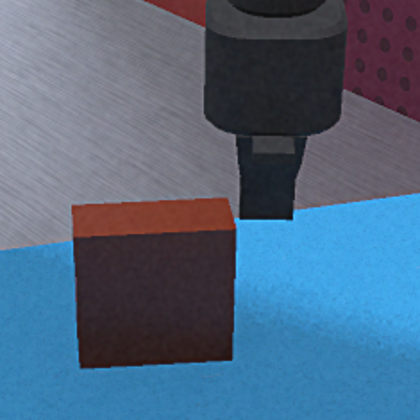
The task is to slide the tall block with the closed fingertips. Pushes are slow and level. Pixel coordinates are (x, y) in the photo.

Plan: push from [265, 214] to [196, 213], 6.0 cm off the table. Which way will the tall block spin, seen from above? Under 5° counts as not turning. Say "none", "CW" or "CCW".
CCW
